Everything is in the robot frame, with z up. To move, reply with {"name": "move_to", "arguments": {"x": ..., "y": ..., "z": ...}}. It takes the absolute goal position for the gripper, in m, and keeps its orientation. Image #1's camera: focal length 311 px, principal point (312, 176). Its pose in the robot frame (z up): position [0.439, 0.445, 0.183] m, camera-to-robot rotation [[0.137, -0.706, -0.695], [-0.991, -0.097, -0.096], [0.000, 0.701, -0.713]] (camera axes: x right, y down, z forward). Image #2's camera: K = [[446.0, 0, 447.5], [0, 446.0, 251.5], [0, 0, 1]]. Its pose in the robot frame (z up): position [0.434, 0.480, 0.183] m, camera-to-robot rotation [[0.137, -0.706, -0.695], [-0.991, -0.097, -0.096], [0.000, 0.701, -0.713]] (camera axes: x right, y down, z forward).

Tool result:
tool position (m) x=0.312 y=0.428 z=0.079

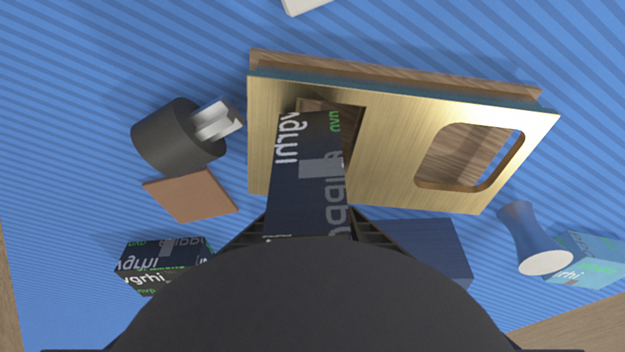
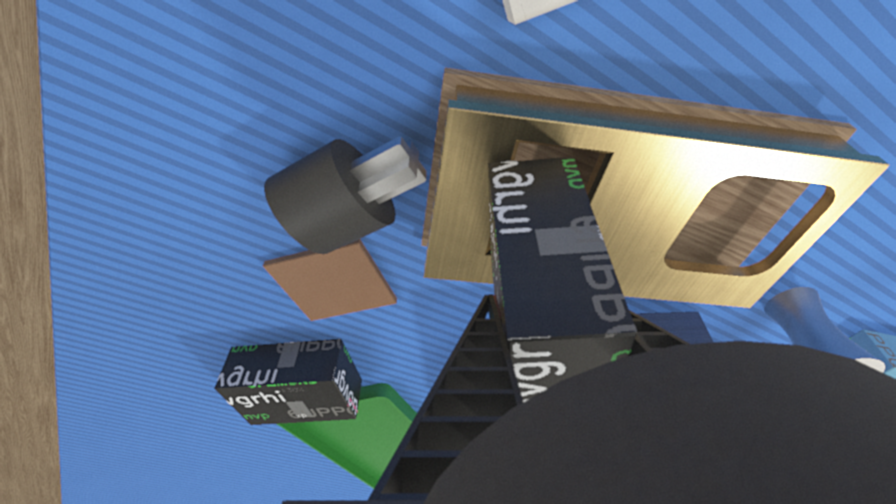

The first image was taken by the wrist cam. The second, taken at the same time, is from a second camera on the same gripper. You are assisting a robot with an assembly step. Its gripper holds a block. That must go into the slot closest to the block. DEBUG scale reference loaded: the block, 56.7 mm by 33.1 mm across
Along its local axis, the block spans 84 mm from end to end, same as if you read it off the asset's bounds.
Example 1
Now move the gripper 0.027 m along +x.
{"name": "move_to", "arguments": {"x": 0.339, "y": 0.428, "z": 0.079}}
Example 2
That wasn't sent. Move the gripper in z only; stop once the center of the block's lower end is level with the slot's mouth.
{"name": "move_to", "arguments": {"x": 0.312, "y": 0.428, "z": 0.077}}
